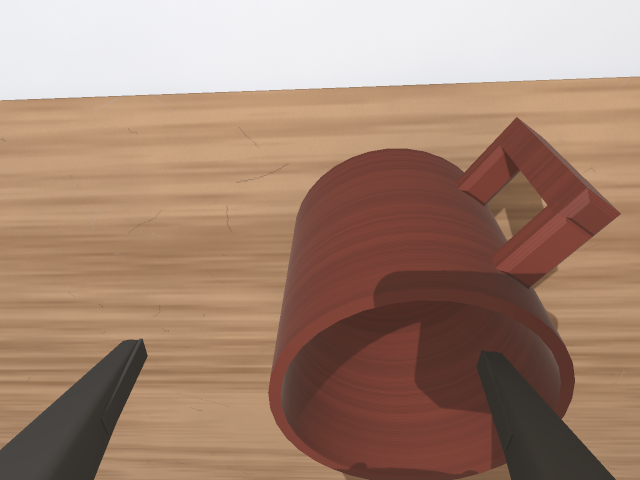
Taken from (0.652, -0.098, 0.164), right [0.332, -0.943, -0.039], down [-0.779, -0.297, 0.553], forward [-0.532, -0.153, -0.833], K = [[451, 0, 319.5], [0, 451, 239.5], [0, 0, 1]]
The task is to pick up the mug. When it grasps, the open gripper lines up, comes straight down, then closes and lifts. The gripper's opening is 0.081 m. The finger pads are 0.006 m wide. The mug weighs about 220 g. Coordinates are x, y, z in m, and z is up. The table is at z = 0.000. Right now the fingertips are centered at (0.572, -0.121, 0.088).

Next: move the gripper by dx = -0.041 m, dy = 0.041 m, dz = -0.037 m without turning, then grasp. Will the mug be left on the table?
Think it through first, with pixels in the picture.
Open fingertips: (51, 313) and (283, 320)
Their height above the table: 0.051 m
Way in: a finger hits the mug at (272, 406).
Answer: Yes.

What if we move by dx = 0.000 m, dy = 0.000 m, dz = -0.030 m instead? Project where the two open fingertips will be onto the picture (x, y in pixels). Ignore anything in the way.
(182, 272) and (453, 279)

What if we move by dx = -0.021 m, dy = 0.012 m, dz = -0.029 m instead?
(133, 312) and (387, 320)
